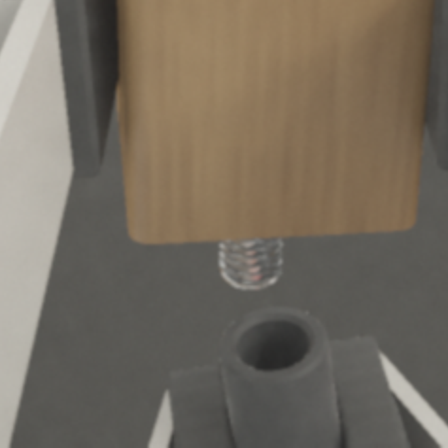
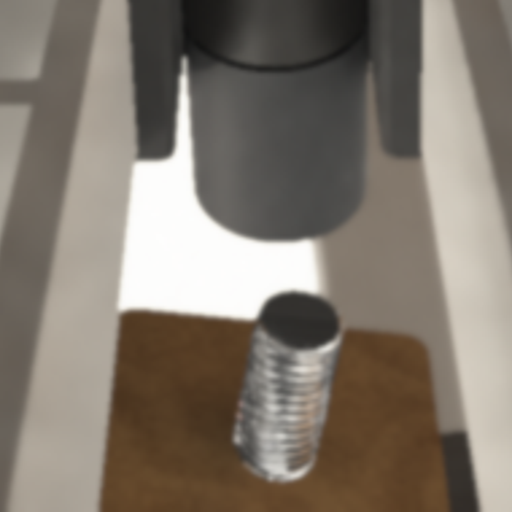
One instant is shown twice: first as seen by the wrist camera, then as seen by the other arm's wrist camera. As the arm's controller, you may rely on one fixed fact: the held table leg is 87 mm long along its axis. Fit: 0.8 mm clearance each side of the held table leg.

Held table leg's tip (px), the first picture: [250, 271]
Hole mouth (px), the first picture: [272, 341]
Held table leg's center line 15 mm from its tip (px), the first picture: [255, 137]
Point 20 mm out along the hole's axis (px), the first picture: [246, 175]
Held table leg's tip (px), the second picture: [300, 319]
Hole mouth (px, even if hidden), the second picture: [279, 185]
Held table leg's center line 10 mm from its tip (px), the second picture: [280, 420]
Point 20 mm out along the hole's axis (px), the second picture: [285, 393]
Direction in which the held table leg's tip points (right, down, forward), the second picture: [0.10, -0.85, -0.52]
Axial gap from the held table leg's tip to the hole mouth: 10.4 mm
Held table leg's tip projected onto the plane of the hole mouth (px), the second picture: [298, 204]
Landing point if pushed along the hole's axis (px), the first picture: [263, 355]
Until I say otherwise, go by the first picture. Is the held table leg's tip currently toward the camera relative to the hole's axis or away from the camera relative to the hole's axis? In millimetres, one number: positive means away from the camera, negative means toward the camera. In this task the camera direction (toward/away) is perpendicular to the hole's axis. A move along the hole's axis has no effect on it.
-1.8
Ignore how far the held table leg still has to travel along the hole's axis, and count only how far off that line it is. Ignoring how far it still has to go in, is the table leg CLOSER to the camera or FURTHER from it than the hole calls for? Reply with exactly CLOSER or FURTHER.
CLOSER
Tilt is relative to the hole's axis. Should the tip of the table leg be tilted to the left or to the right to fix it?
The tip should be tilted to the right.
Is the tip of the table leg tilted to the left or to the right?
The tip is tilted to the left.
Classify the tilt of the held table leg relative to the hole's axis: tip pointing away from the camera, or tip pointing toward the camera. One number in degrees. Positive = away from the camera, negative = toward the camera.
+1
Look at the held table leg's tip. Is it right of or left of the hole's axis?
Left
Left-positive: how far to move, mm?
-1.1 mm
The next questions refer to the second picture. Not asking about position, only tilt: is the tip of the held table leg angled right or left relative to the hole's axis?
Right
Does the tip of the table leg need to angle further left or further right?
Further left
